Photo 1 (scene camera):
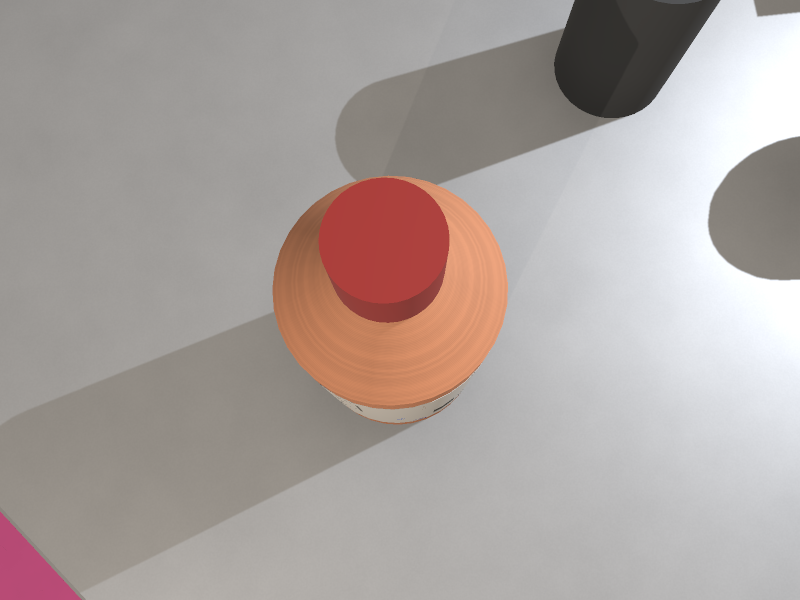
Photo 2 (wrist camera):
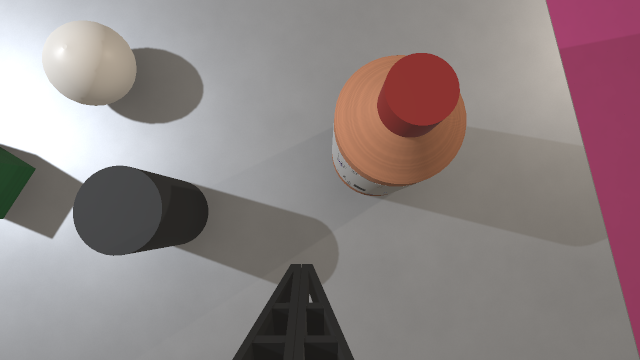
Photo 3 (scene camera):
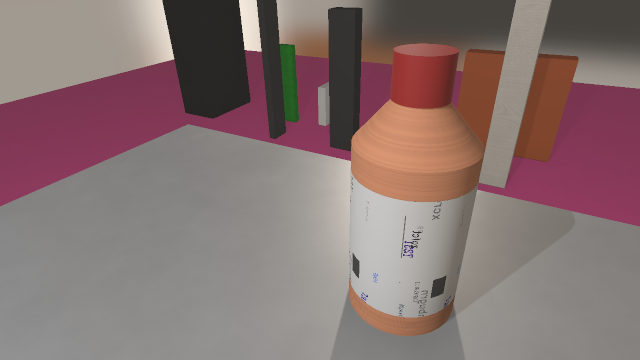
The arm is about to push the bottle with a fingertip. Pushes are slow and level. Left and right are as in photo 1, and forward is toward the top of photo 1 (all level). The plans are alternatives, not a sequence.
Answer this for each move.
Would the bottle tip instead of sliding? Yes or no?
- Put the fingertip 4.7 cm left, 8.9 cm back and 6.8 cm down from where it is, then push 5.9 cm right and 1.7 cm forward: Yes
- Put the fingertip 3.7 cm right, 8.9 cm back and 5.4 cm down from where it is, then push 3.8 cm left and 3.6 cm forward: Yes
